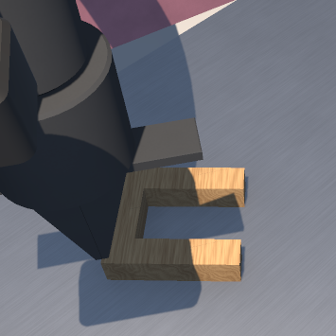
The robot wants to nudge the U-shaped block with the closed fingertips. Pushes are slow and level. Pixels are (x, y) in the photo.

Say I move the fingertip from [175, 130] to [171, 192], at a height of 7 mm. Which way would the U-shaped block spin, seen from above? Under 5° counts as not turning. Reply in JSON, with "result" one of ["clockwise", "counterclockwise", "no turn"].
{"result": "no turn"}
